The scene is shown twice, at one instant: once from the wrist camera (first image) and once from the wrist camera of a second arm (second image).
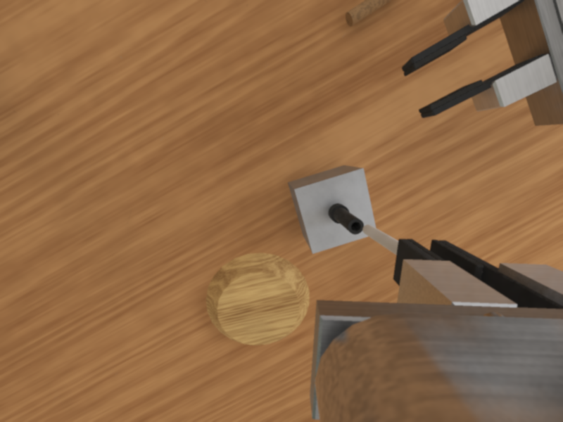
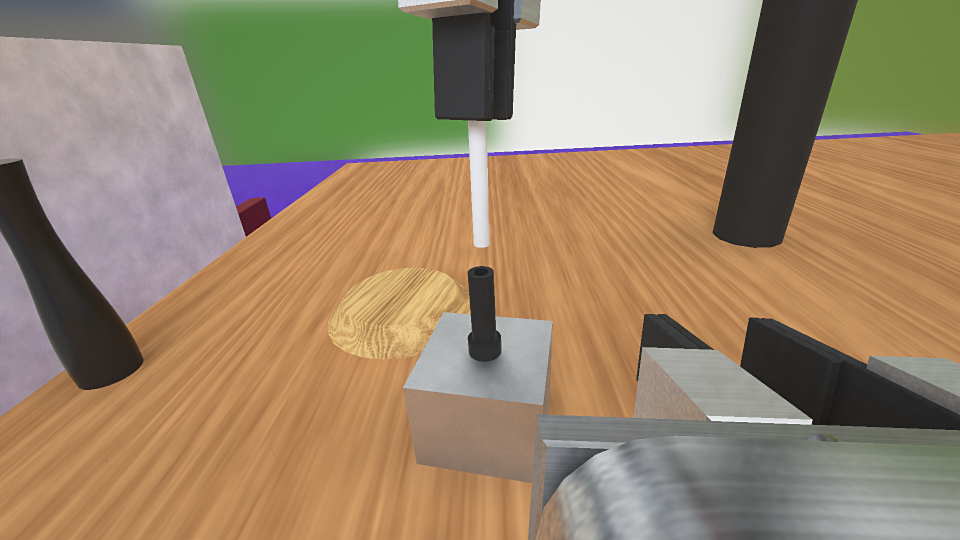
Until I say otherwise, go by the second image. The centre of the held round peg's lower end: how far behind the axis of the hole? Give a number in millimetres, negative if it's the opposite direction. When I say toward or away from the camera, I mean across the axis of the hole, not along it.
-2.6

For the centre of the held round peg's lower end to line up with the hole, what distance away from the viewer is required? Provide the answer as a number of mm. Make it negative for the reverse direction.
2.6

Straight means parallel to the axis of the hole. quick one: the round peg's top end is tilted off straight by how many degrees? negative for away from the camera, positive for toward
+2°

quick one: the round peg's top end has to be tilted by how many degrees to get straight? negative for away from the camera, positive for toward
-2°
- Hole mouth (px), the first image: (356, 226)
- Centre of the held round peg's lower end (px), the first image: (367, 229)
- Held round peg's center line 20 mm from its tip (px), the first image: (385, 240)
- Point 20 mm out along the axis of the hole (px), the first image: (369, 237)
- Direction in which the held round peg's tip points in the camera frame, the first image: [-0.11, -0.20, 0.97]
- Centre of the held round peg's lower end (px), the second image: (481, 244)
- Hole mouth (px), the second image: (480, 272)
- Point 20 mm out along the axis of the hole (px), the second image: (477, 224)
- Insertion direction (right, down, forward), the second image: [0.05, 0.89, 0.45]
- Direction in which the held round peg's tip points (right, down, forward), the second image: [0.04, 0.88, 0.48]
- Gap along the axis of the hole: 13.0 mm
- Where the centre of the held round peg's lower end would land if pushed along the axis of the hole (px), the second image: (483, 274)
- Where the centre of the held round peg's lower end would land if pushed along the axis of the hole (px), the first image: (358, 223)

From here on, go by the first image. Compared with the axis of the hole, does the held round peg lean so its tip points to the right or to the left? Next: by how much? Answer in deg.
1° left
